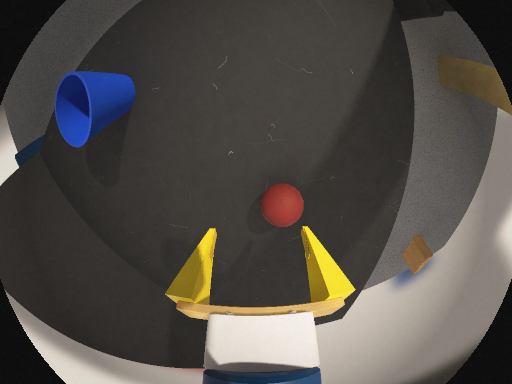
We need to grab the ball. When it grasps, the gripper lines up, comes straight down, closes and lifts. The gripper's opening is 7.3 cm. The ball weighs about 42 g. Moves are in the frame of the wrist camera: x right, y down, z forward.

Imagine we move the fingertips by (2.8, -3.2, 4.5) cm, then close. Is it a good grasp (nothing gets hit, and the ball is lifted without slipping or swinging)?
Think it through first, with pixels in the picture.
Open fingertips: (250, 193) and (314, 191)
Their height above the table: 2.8 cm
Way in: clear.
The fingers overlap it by 1.8 cm from their tips.
They meet a corner or a slope.
That's too steep for friction to hold.
Answer: No.

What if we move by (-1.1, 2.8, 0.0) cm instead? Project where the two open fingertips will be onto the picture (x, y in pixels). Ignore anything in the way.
(205, 259) and (287, 259)

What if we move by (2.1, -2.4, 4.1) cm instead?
(243, 201) and (310, 199)

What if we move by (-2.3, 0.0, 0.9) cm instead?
(194, 227) and (273, 227)

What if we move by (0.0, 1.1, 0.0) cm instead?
(216, 243) and (300, 241)

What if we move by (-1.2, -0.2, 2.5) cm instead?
(210, 222) and (283, 222)

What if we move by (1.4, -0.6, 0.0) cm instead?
(231, 224) and (316, 222)
